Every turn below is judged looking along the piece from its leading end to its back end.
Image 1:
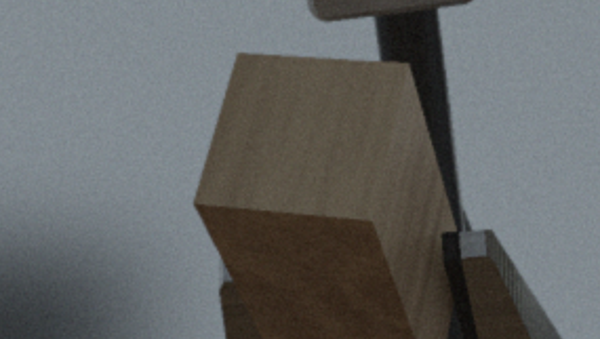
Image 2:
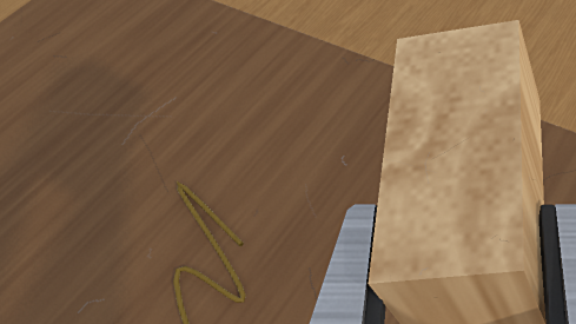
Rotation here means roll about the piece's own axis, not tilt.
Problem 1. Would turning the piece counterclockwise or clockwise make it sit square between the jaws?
Counterclockwise

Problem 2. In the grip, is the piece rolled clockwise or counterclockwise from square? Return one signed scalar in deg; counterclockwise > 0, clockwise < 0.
-14
